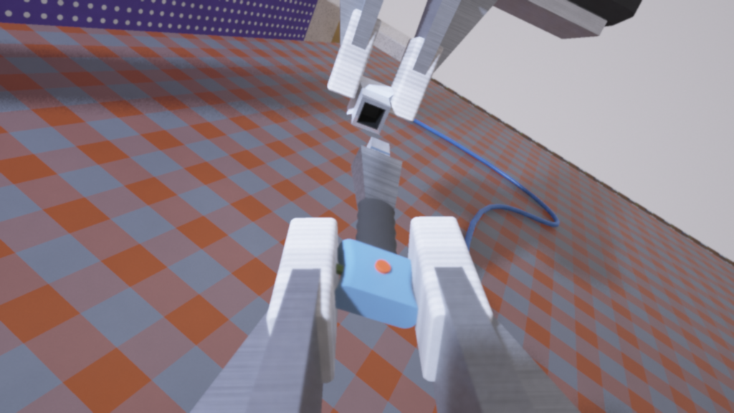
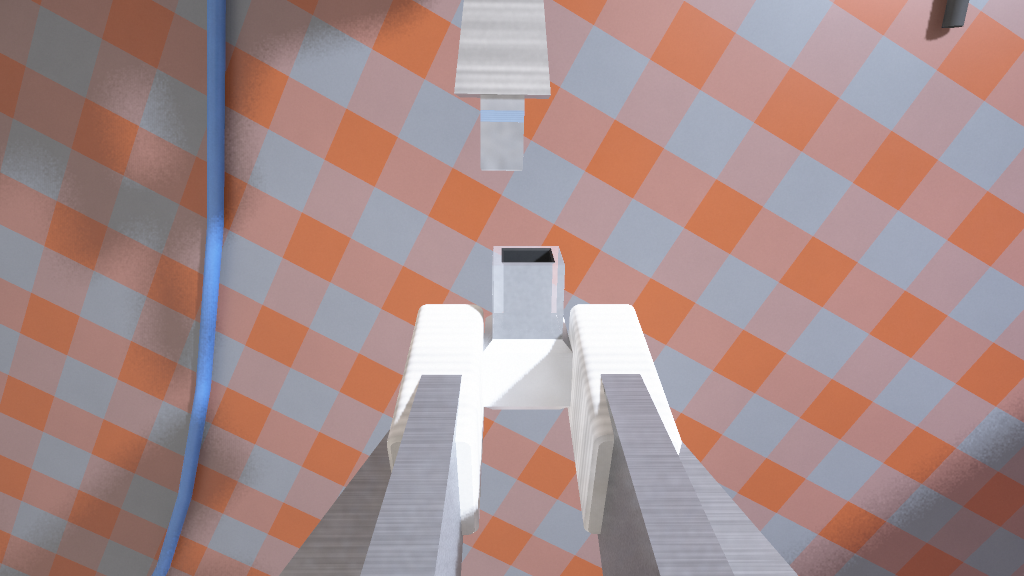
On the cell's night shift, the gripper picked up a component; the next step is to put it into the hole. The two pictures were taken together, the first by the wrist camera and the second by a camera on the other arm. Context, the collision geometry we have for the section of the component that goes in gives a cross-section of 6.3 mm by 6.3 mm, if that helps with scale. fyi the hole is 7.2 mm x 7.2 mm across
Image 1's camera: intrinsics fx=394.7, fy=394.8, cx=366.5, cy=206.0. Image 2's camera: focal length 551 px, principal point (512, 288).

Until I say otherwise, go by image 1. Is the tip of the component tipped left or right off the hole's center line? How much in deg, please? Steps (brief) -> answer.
Tip at (376, 147)
50 mm back along its center line: (376, 249)
If it were straight, that would be at (386, 237)
The difference has a component of 10.9 px left
At about 4.44 px/mm, that's 10.9 / 4.44 = 2.5 mm
Its rear end leans asin(2.5 / 50) = 3° that way, so its tip points right
=> Right, 3°
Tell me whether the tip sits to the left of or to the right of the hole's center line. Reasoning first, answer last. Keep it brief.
Tip at (376, 147), hole at (371, 116)
Gap along the axis ≈ 12.1 mm
Pushed straight in, it lands at (374, 134)
Its miss has a component of 2.0 px right
Scale that way ≈ 2.84 px/mm
Offset = 2.0 / 2.84 = 0.7 mm
=> Right
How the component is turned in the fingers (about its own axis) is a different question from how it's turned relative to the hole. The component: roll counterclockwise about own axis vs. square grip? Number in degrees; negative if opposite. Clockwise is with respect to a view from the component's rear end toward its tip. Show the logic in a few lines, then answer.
Across its tip, its midline runs from (367, 144) to (385, 151)
Square in the fingers, that would run from (366, 147) to (386, 147)
So it's rolled about 23° clockwise
=> -23
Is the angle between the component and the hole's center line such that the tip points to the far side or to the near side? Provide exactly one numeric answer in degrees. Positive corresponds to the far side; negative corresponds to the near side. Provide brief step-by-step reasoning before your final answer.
If it were straight, the component would be seen about 23° from end-on
It's seen about 27° from end-on
Its rear end leans 27 - 23 = 4° to the far side, so its tip points to the near side
=> -4
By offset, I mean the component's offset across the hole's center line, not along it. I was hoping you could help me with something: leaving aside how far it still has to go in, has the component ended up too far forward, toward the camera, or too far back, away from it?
back
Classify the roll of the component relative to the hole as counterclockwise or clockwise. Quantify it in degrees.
Clockwise, 2°
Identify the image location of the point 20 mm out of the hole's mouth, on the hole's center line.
(373, 138)
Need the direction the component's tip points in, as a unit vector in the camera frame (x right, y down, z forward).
[0.02, -0.58, 0.81]
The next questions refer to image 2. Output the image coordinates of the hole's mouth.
(527, 254)
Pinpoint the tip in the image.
(502, 169)
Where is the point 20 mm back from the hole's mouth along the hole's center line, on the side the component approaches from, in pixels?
(529, 118)
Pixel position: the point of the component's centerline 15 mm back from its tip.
(503, 65)
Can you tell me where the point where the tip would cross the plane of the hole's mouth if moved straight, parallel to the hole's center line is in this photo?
(502, 245)
